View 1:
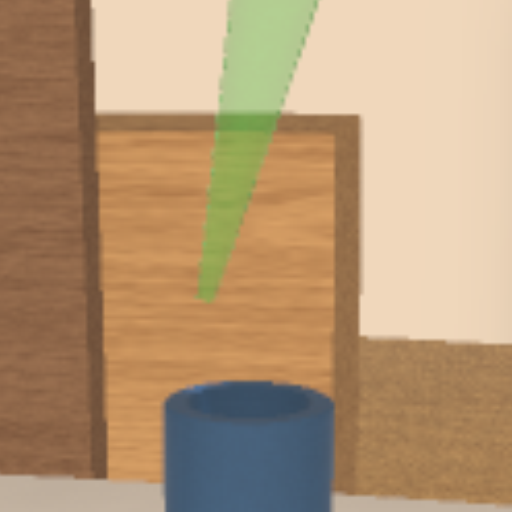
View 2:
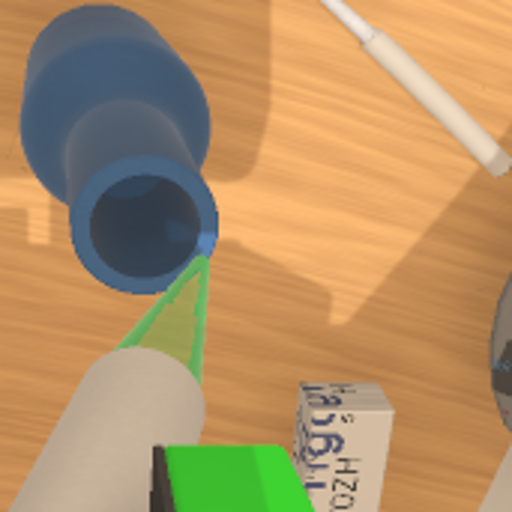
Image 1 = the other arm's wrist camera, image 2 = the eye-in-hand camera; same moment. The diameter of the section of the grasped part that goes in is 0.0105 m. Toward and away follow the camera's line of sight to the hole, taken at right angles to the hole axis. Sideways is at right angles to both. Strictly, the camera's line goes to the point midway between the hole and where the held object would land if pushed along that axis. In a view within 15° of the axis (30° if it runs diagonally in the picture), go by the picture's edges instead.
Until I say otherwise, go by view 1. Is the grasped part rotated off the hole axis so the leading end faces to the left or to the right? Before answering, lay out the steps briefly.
Leading end at x=205, y=299
30 mm back along its center line: x=260, y=59
If it were straight, that would be at x=200, y=50
The difference has a component of 59.6 px to the right
At about 8.76 px/mm, that's 59.6 / 8.76 = 6.8 mm
Its back end leans asin(6.8 / 30) = 13° that way, so its leading end points to the left
Final answer: Left
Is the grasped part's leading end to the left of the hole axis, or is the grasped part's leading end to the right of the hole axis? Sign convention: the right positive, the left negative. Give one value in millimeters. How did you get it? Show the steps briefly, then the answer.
Leading end at x=205, y=299, hole at x=248, y=401
Gap along the axis ≈ 11.8 mm
Pushed straight in, it lands at x=206, y=393
Its miss has a component of 42.1 px to the left
Scale that way ≈ 8.3 px/mm
Offset = 42.1 / 8.3 = 5.1 mm
Final answer: -5.1
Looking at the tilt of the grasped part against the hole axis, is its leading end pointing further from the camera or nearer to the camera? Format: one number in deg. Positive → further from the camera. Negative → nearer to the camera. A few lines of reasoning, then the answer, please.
If it were straight, the grasped part would be seen about 79° from end-on
It's seen about 71° from end-on
Its back end leans 79 - 71 = 8° nearer to the camera, so its leading end points further from the camera
Final answer: +8
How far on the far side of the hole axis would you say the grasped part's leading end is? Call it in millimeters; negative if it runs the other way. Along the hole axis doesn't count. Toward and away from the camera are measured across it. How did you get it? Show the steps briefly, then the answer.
View 1: leading end at x=205, y=299, hole at x=248, y=401
View 2: leading end at x=201, y=262, hole at x=145, y=227
Let g be the gap along the axis, d the offset away from view 1's camera, and s the offset to the right in view 1
s ≈ -5.1 mm
In view 1 it looks 12.3 mm out along the axis: 0.97 g + 0.26 d = 12.3
In view 2 it looks 6.2 mm out along the axis: 0.32 g + 0.93 d + 0.19 s = 6.2
Solving: g = 11.7 mm, d = 3.7 mm
Final answer: +3.7
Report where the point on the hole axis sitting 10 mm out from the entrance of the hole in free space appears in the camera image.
x=248, y=319
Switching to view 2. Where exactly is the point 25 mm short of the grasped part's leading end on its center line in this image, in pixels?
x=170, y=336
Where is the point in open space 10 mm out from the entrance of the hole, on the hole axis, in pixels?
x=151, y=250
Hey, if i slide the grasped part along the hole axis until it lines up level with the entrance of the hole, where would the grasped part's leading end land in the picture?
x=190, y=234
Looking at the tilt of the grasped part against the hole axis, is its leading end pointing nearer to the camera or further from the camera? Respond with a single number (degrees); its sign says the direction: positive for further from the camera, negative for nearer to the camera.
+6
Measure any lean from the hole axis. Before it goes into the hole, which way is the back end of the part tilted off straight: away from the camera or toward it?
The back end is tilted 6° toward the camera.
